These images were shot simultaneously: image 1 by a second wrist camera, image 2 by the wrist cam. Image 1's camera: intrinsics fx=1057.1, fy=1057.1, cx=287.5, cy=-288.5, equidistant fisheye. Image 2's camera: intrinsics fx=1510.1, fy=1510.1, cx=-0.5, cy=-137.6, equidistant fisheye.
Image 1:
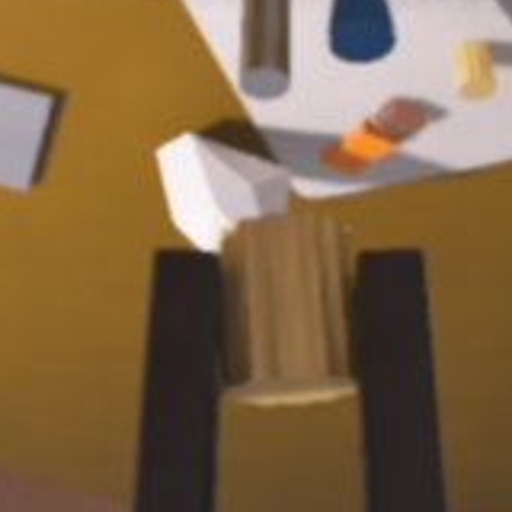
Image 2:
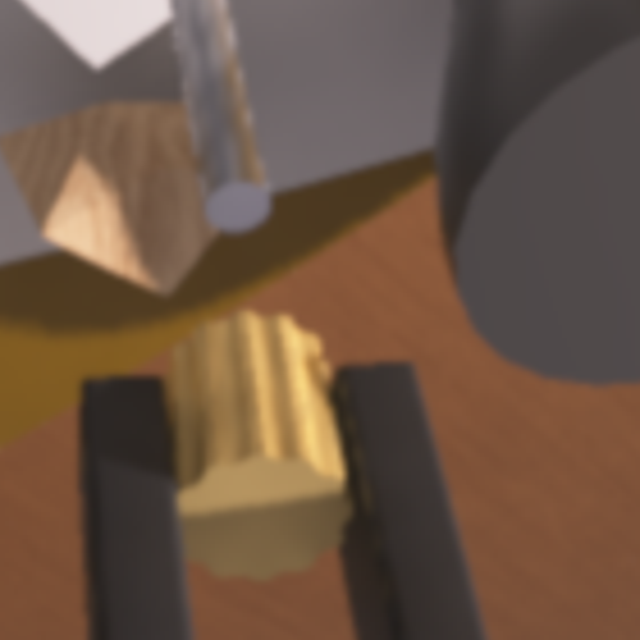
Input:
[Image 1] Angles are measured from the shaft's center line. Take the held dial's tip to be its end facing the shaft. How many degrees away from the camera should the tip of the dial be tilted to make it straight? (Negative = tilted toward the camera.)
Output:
9°
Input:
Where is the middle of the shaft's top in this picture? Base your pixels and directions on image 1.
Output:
(264, 84)
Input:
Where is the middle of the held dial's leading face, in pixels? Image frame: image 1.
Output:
(281, 235)
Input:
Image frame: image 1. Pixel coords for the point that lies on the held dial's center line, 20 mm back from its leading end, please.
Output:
(292, 387)
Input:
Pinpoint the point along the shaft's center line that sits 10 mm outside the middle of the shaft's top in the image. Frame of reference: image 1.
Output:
(263, 142)
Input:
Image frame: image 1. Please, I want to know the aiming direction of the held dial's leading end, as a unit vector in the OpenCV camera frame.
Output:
[-0.07, -0.66, 0.75]
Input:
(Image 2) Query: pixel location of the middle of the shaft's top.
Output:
(237, 207)
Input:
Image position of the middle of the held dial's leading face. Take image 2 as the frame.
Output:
(244, 375)
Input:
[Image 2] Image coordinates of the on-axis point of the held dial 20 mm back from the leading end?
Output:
(260, 516)
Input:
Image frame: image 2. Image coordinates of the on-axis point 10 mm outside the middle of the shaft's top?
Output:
(250, 270)
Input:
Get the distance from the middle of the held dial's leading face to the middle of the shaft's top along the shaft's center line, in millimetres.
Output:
24.6 mm
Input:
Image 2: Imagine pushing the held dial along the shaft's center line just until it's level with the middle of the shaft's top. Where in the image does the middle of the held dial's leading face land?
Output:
(216, 208)
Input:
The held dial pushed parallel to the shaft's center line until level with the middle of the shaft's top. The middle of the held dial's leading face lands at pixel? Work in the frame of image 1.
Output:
(281, 84)
